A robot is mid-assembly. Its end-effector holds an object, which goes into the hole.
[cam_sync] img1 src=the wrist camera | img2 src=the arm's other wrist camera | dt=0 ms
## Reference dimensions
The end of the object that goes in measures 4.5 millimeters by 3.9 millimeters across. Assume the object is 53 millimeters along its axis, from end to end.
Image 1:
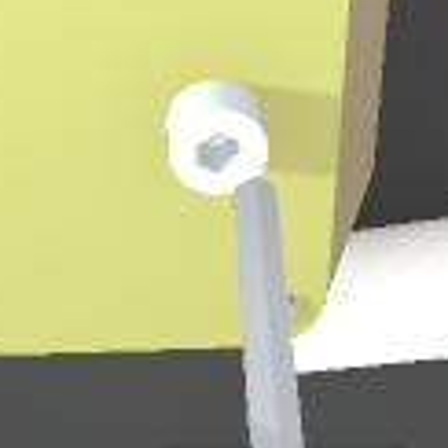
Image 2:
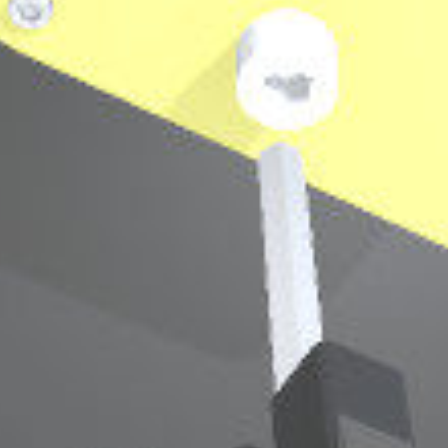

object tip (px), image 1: (254, 193)
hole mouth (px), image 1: (220, 155)
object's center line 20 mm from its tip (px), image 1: (266, 325)
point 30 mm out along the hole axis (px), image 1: (250, 350)
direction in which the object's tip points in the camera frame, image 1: [0.00, -0.58, 0.81]
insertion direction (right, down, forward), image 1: [-0.05, -0.58, 0.81]
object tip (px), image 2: (280, 159)
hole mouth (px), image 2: (287, 90)
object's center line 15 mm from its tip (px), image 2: (289, 258)
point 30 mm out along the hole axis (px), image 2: (298, 301)
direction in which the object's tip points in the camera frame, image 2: [0.00, -0.58, 0.81]
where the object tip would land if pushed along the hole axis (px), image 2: (278, 112)
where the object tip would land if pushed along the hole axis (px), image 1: (247, 150)
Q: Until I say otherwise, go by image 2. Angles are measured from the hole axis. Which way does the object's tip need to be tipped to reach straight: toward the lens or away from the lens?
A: Toward the lens, by 2°.
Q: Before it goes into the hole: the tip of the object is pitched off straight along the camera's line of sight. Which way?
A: Away from the lens
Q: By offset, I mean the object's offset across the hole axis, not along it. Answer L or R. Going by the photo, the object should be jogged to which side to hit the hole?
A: R
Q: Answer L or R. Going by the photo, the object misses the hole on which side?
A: L
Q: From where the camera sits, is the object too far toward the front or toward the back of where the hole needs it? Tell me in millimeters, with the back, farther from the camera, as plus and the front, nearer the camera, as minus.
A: +2.5 mm
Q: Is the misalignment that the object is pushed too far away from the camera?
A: Yes
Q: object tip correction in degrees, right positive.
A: 2
